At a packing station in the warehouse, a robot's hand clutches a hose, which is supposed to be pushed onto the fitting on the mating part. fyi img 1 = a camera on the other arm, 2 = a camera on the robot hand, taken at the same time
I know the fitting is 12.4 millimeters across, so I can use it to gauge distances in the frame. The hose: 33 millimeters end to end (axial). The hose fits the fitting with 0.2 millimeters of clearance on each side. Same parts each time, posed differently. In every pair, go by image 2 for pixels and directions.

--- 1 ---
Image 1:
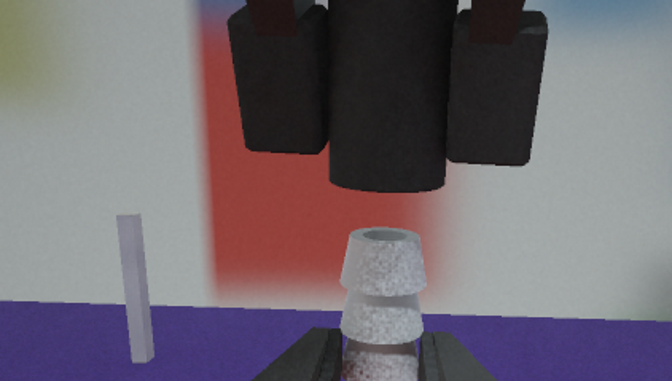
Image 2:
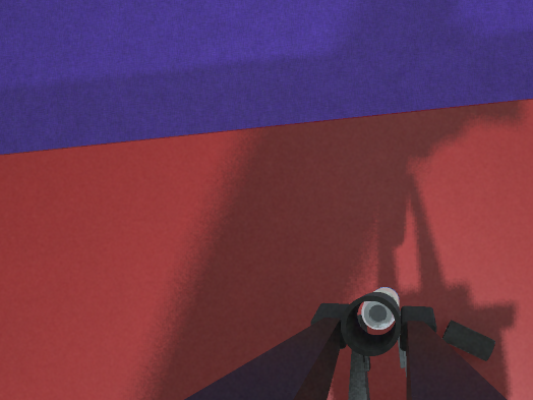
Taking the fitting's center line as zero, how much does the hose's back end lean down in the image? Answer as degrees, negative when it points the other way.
0
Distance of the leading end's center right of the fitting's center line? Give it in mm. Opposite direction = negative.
0.0
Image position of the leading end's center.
(376, 315)

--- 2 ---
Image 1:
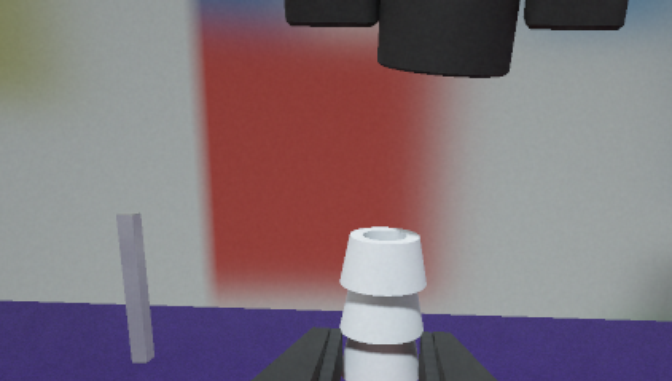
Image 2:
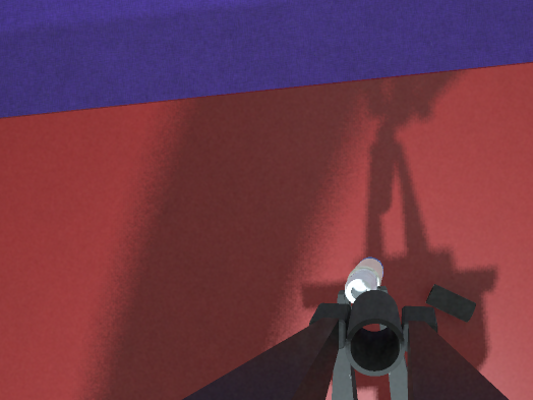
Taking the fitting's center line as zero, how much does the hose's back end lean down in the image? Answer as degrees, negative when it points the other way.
5
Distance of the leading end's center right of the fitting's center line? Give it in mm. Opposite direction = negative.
6.6
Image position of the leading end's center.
(374, 312)
